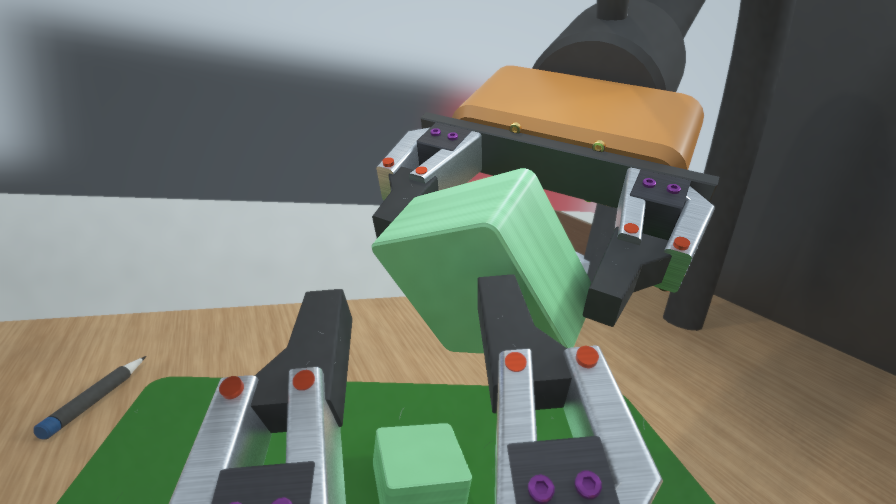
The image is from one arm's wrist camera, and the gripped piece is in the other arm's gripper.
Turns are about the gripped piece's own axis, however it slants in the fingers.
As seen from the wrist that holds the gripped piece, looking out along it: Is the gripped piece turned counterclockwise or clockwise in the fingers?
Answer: clockwise

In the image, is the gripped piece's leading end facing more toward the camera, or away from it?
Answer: toward

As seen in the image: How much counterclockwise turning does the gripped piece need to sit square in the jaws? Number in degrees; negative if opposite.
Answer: -31

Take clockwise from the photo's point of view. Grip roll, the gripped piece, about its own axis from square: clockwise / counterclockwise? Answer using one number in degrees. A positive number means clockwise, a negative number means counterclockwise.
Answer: -31

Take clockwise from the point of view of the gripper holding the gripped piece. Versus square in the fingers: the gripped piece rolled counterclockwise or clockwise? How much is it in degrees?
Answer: clockwise, 31°
